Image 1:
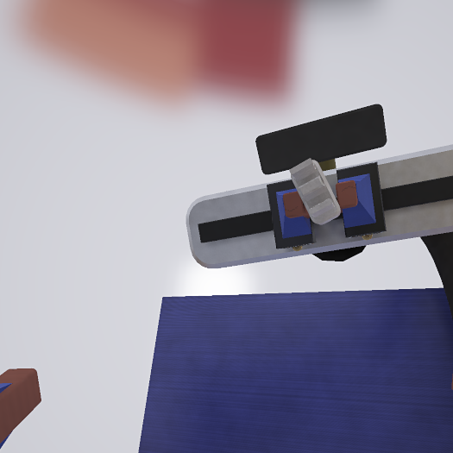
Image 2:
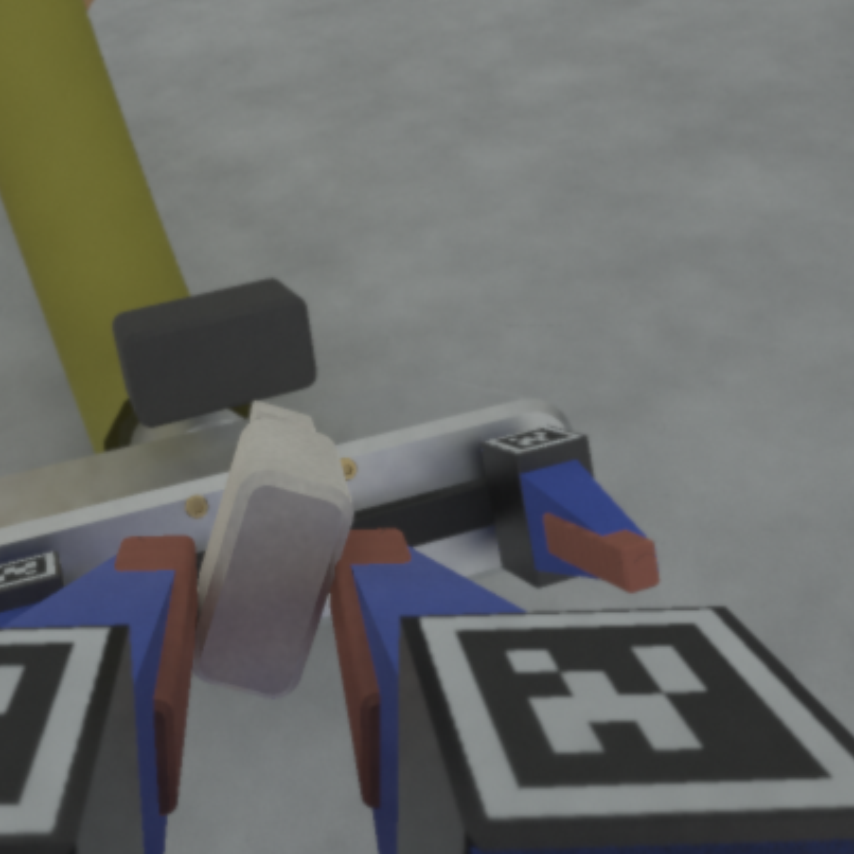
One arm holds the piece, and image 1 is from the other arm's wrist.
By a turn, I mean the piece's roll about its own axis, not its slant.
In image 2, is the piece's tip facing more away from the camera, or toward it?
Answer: Away

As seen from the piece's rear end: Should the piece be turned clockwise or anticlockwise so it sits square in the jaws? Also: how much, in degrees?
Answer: 18° anticlockwise
